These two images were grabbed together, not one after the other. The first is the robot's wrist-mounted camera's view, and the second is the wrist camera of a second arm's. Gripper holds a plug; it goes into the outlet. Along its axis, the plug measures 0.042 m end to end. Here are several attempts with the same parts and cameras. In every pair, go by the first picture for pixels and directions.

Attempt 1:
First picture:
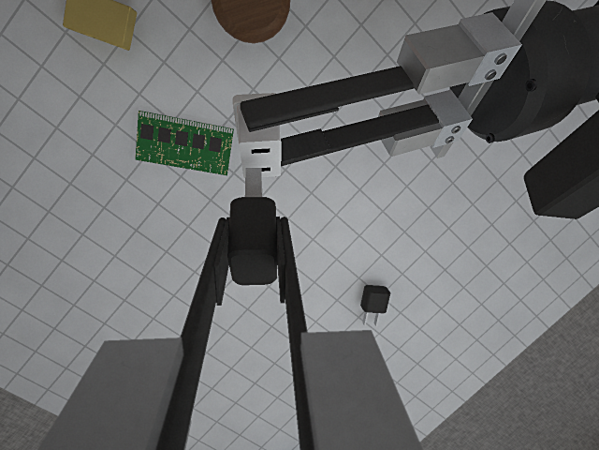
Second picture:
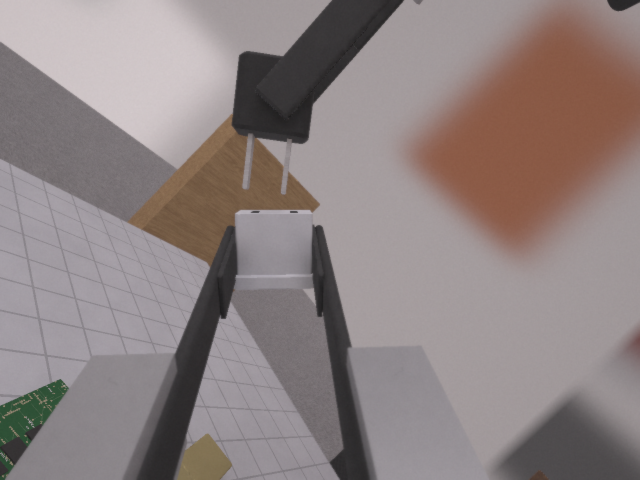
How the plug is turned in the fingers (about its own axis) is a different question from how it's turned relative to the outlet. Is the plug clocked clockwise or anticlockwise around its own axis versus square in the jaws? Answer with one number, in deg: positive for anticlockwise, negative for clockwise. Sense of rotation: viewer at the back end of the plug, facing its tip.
+0.4
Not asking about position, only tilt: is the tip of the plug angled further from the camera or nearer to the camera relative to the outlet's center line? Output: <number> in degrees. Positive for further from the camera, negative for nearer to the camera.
+7.3
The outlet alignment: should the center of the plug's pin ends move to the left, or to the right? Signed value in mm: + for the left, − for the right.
-3.5
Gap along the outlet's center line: 6.5 mm

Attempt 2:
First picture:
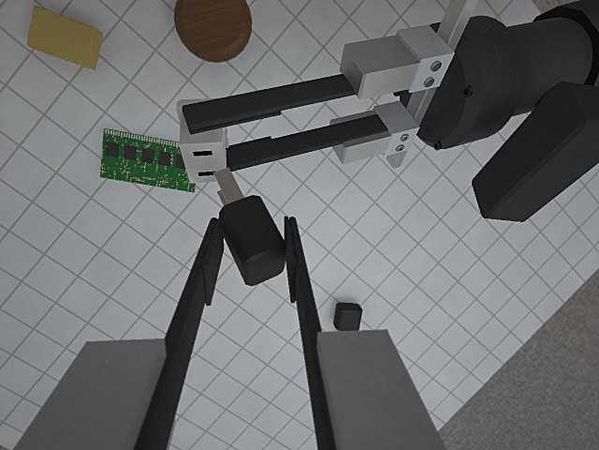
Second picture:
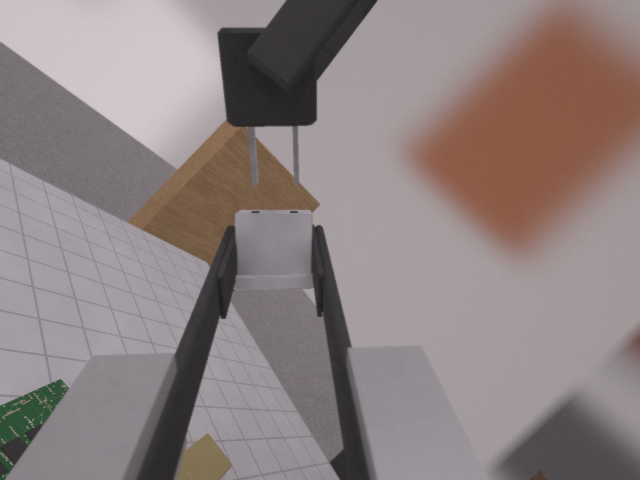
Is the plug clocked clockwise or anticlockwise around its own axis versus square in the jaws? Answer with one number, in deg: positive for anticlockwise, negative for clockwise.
-0.6
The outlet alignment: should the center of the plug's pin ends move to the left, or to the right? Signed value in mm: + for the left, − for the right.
+6.7
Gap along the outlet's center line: 9.9 mm

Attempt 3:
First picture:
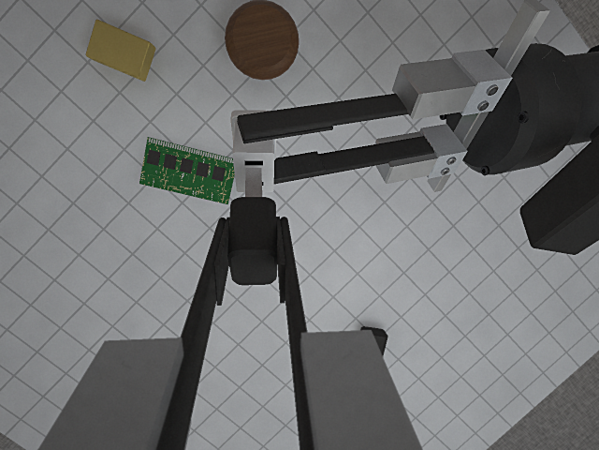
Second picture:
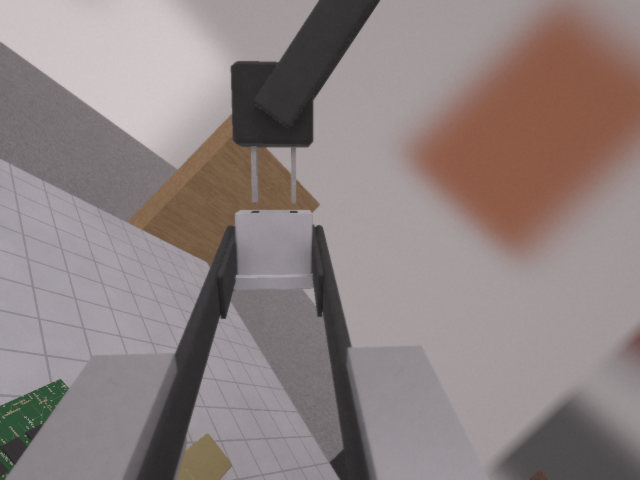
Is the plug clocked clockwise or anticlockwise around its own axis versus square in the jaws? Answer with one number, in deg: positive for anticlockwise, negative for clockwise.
0.0
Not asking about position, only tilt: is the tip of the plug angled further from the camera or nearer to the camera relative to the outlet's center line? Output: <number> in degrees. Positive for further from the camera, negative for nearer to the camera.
0.0
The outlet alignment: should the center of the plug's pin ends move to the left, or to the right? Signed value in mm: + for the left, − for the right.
0.0
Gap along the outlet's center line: 3.0 mm

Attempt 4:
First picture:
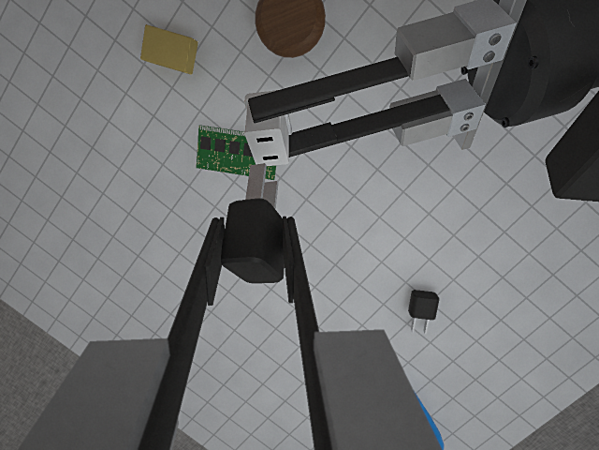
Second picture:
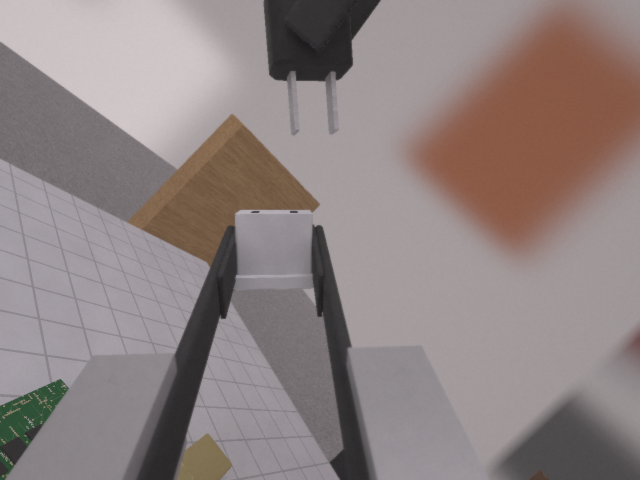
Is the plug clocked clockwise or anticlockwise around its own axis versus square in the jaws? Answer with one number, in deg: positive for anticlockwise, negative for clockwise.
+22.9
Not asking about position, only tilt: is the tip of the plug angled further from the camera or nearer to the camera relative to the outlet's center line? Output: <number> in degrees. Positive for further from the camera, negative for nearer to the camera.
-5.0
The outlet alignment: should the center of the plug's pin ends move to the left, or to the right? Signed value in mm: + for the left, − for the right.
-0.7
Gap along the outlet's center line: 25.4 mm
